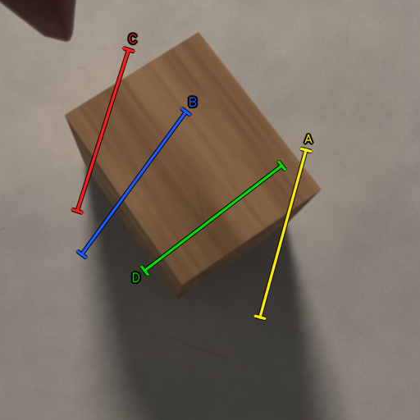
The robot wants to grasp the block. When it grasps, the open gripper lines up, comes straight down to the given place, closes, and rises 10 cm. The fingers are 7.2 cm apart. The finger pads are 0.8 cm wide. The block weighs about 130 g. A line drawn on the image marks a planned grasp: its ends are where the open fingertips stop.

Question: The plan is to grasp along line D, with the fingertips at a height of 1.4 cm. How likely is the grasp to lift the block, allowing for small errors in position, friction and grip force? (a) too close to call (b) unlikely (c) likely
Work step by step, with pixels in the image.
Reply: Open fingertips: (144, 270) and (281, 165)
Way in: clear.
The fingers overlap it by 4.0 cm from their tips.
Width at the pads: 5.8 cm
Once gripped, the pads press on it head-on.
Weight: about 130 g
Center of mass: (187, 175), 1.8 cm horizontally from the middle of where it's gripped
The pads can hold that.
Answer: c
